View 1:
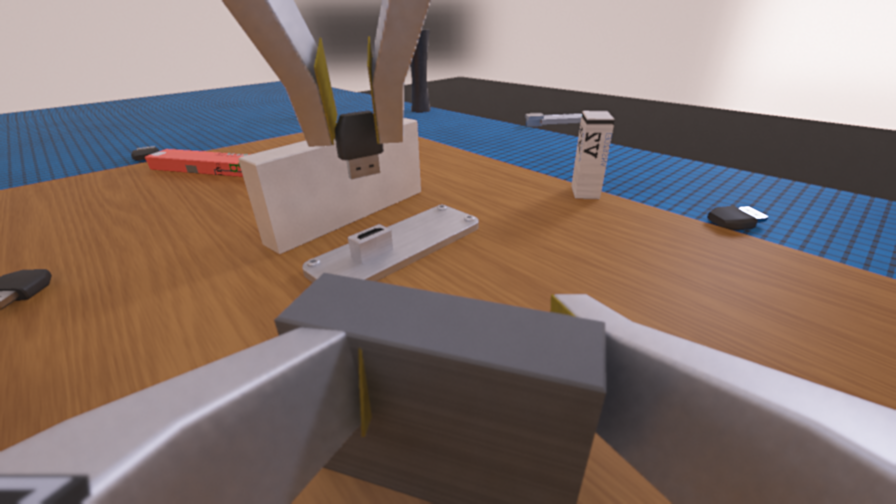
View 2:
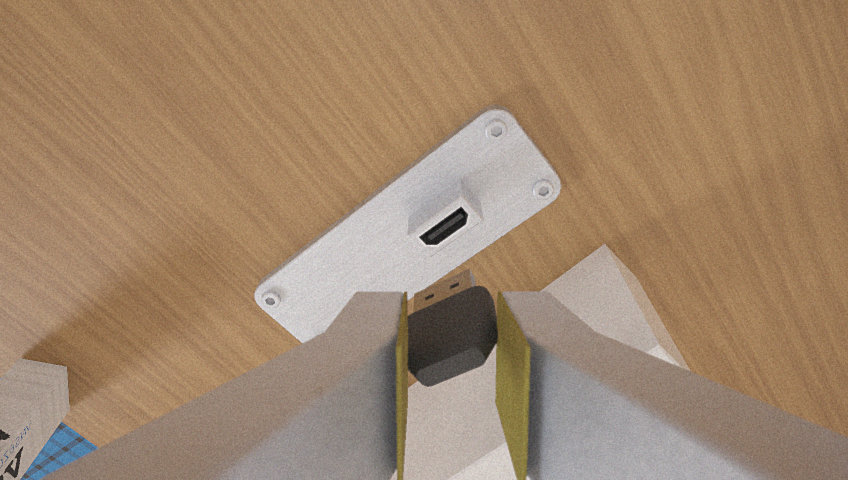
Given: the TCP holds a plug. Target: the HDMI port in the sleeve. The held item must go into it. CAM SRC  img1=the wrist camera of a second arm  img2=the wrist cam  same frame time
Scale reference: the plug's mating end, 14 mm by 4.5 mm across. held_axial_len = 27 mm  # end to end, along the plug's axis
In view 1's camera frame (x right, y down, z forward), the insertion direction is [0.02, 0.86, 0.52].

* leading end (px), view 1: [364, 175]
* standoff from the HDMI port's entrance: 29.0 mm
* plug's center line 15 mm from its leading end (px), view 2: [448, 329]

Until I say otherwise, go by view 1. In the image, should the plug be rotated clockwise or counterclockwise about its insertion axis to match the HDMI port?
counterclockwise

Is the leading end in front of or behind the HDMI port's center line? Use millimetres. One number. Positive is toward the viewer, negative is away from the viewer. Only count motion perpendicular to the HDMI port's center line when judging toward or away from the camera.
0.4

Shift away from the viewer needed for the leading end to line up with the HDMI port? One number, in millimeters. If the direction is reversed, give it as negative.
0.4

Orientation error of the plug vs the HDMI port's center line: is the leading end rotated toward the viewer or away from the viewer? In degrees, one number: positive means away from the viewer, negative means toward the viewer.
0
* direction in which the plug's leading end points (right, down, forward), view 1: [0.02, 0.86, 0.52]
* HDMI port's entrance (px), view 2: [445, 228]
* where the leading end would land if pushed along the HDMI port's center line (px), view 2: [442, 227]
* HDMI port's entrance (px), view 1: [369, 233]
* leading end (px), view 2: [446, 287]
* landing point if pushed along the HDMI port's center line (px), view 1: [371, 233]
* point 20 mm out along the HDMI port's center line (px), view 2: [448, 267]

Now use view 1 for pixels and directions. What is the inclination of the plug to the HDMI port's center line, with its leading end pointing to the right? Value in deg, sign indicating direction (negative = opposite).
0

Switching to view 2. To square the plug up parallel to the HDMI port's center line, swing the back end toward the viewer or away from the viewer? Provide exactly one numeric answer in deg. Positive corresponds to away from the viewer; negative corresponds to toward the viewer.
0

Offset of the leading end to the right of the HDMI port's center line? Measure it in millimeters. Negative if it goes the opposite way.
-0.8
